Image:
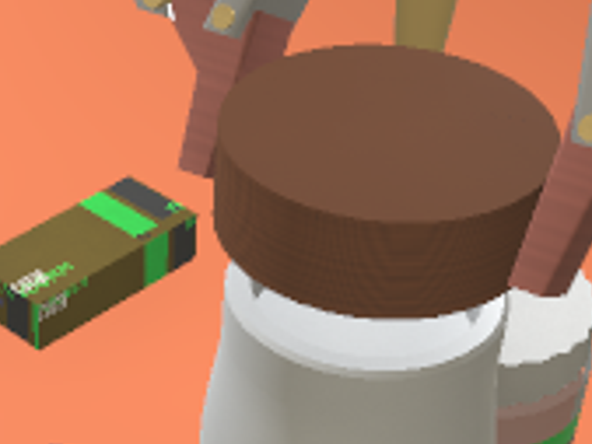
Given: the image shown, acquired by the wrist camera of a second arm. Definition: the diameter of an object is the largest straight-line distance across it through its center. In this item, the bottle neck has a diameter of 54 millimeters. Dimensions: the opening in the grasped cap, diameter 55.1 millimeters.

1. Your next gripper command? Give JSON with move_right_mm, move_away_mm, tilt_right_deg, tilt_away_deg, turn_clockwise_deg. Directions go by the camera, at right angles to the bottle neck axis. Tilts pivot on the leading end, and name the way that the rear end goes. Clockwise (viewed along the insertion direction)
{"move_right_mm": 0.0, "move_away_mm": 0.0, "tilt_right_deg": 0, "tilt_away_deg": 0, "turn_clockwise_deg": 0}

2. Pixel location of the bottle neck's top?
x=366, y=284

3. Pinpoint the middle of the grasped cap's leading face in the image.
x=374, y=221

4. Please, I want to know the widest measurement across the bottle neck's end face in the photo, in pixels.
274 px

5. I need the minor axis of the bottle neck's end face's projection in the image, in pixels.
160 px

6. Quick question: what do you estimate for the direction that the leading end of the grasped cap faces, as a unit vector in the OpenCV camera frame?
[0.02, 0.76, 0.65]

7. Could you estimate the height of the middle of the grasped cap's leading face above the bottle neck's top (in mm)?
14.5 mm

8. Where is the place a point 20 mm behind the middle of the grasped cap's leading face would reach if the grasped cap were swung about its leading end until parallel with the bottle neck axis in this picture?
x=387, y=129

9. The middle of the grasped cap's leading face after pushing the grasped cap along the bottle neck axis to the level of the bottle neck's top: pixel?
x=366, y=284
